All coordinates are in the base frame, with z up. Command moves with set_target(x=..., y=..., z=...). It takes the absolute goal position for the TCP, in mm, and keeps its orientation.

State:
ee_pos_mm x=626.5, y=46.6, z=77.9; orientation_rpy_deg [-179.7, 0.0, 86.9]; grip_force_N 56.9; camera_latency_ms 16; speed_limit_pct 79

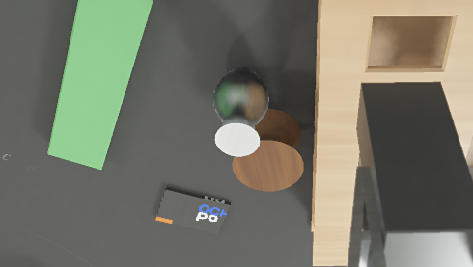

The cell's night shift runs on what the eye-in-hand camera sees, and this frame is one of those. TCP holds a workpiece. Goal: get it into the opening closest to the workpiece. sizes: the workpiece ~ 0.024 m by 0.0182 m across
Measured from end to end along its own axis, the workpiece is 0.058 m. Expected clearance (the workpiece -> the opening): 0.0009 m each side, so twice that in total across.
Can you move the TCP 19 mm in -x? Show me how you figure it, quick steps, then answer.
Now at x=626.5, y=46.6, z=77.9
Move by x=-19.0, y=0.0, z=0.0
x: 626.5 - 19.0 = 607.5
y: 46.6 + 0.0 = 46.6
z: 77.9 + 0.0 = 77.9
Answer: set_target(x=607.5, y=46.6, z=77.9)
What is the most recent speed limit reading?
79%
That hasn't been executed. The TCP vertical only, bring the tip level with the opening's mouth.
set_target(x=626.5, y=46.6, z=54.8)
